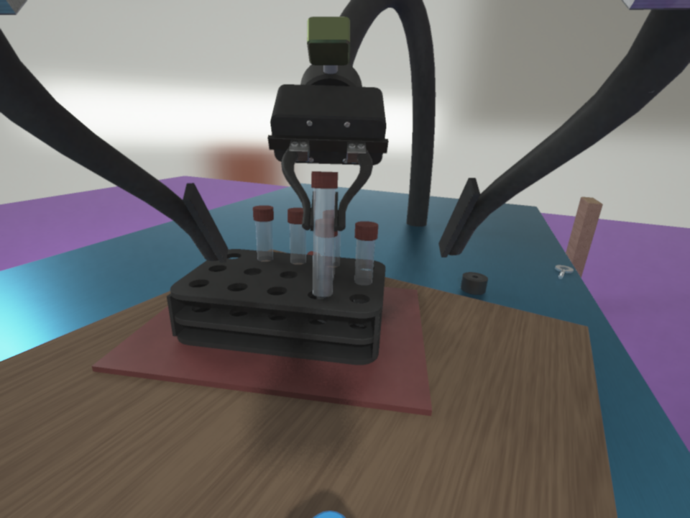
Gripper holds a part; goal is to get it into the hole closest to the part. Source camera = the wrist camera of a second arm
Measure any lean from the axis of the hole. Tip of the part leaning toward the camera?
Yes

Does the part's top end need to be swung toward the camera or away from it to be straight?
The top end needs to be swung toward the camera.

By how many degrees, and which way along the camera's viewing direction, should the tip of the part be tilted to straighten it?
7° away from the camera

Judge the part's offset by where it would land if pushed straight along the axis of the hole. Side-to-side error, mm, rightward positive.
3.9 mm

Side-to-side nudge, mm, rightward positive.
-3.9 mm

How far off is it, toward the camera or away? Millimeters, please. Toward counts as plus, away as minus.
+5.8 mm

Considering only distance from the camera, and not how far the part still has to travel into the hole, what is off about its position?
It is too close to the camera

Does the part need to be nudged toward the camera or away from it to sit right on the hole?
Away from it
